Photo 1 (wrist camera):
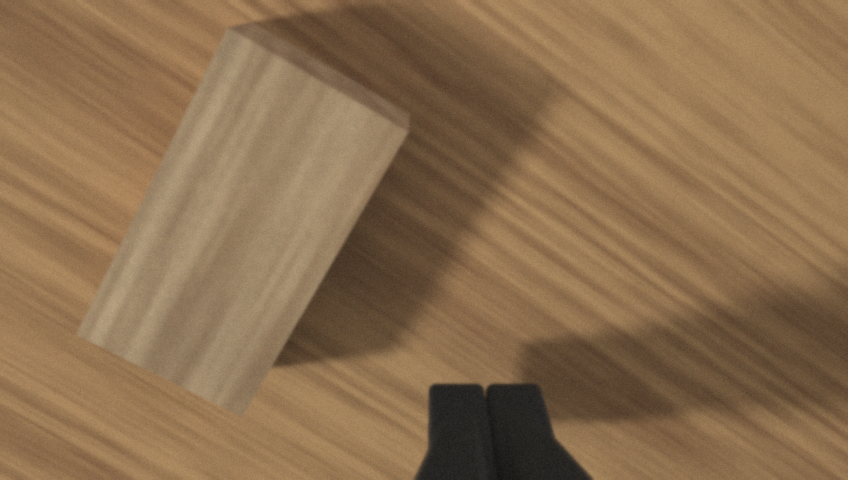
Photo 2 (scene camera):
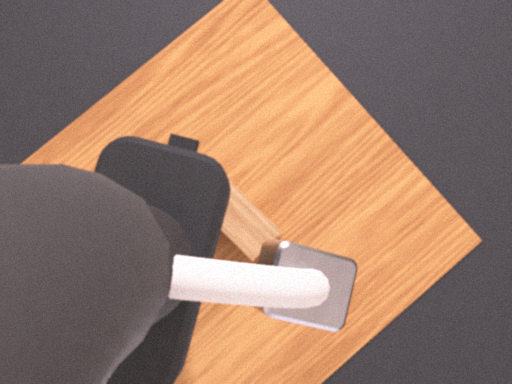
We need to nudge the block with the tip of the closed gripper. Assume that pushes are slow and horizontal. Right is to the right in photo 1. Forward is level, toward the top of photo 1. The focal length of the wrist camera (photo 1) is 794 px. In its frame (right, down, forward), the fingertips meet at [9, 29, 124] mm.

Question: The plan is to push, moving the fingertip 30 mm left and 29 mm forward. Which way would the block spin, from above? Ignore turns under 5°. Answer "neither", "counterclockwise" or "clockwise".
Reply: neither

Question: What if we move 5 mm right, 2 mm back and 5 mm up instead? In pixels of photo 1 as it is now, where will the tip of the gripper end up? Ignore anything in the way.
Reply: [521, 453]
